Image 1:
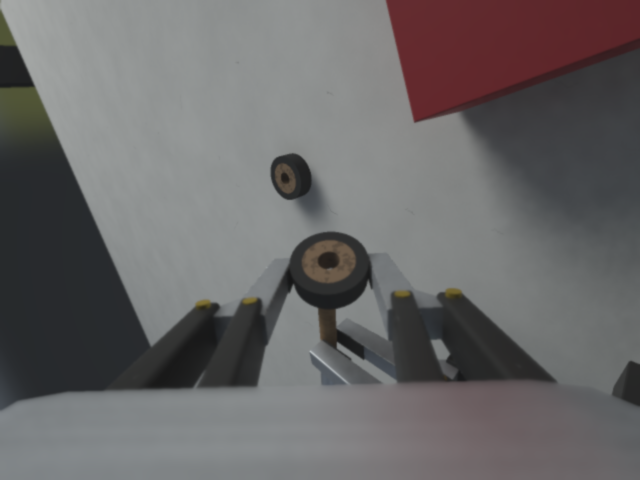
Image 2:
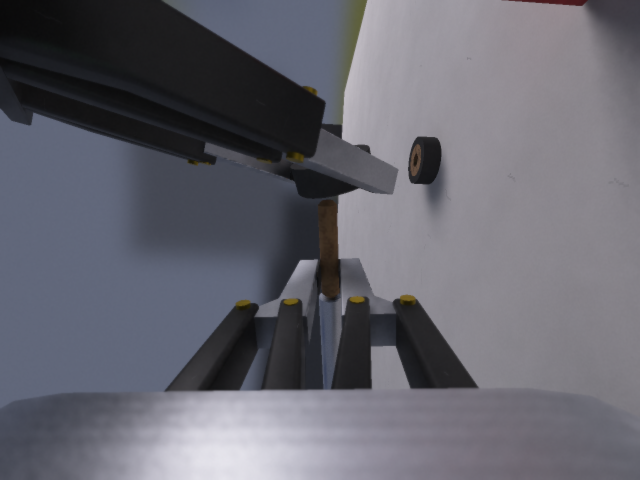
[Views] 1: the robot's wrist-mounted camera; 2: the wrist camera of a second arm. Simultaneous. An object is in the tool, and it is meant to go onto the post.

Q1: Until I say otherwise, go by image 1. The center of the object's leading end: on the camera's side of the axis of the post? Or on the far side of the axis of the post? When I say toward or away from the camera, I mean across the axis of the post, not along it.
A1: far side
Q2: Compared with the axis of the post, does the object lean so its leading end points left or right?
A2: right
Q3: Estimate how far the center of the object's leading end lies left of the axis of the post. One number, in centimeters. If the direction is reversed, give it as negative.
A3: -0.26
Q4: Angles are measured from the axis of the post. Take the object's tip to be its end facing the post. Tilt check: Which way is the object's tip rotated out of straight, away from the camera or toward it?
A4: The tip is rotated 14° away from the camera.
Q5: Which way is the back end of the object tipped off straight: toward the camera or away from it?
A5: The back end is tipped toward the camera.
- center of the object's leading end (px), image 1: (330, 277)
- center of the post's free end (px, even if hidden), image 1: (325, 293)
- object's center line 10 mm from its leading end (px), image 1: (329, 264)
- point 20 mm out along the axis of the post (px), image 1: (323, 260)
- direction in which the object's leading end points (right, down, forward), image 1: [0.09, 0.67, 0.74]
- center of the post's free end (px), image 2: (327, 200)
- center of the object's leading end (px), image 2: (335, 184)
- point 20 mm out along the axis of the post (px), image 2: (325, 155)
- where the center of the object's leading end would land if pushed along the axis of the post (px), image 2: (336, 200)
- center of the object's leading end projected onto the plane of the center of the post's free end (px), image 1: (331, 288)
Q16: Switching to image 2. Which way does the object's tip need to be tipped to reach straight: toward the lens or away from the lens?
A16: Toward the lens, by 8°.
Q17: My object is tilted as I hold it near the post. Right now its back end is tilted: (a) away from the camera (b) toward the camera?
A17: b
